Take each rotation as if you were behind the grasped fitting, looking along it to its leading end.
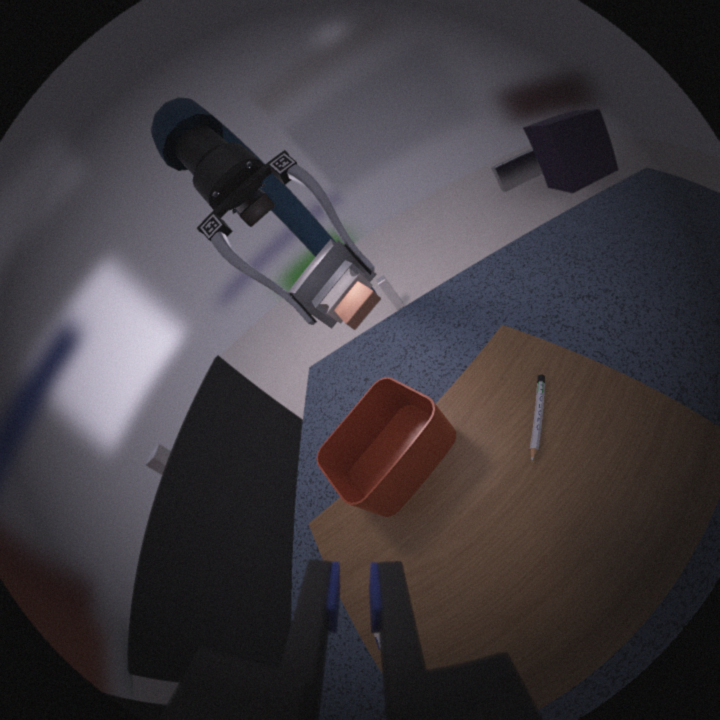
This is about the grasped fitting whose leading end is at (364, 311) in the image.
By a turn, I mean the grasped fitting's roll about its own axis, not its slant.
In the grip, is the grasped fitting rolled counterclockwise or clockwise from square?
clockwise

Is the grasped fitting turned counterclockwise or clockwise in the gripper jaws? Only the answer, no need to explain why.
clockwise
